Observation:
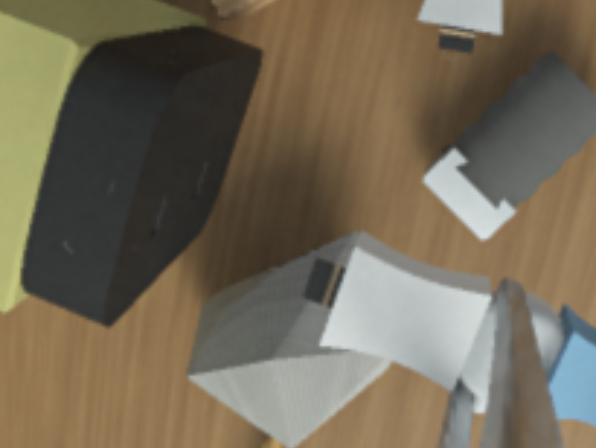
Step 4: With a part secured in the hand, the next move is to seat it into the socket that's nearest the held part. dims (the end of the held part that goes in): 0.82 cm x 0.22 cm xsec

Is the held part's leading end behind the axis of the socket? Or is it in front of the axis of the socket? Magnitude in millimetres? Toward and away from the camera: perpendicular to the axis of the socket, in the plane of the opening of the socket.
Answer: Can't tell exactly from this view: somewhere between 3.0 mm in front and 8.0 mm behind. A closer look or another angle would help.
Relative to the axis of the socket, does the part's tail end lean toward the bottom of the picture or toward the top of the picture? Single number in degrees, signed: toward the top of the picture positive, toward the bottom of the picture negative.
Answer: 0
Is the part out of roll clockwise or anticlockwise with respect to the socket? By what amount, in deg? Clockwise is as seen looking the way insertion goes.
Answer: Hard to tell from this view: probably between 14° clockwise and 16° anticlockwise. A closer look or another angle would help.
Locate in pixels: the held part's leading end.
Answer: (310, 275)
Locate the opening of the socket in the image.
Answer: (159, 214)
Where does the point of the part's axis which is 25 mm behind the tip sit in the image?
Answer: (440, 323)
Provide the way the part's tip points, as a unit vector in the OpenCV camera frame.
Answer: [-0.93, -0.35, -0.13]
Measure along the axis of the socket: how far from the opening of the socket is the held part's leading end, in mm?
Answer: 29.7 mm
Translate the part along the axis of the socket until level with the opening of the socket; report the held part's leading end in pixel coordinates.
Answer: (158, 216)
